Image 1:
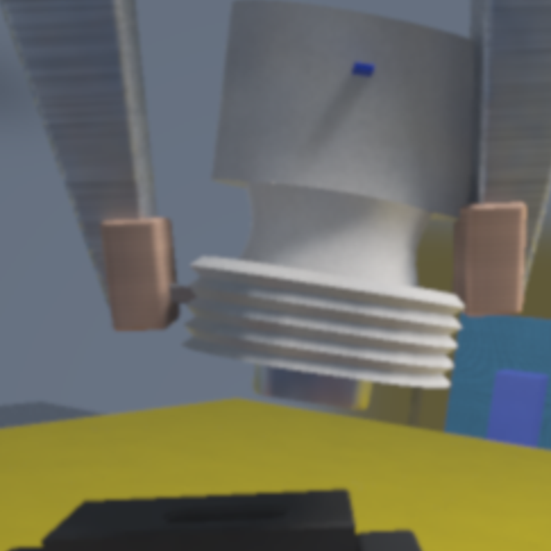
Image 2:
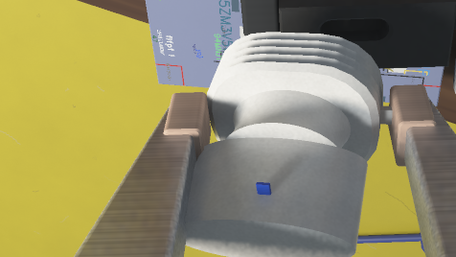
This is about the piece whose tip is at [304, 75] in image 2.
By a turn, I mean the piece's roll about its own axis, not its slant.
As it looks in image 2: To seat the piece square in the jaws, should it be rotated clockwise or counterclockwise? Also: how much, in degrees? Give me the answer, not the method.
2.9 degrees clockwise

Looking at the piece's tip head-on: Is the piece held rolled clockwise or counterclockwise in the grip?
Clockwise
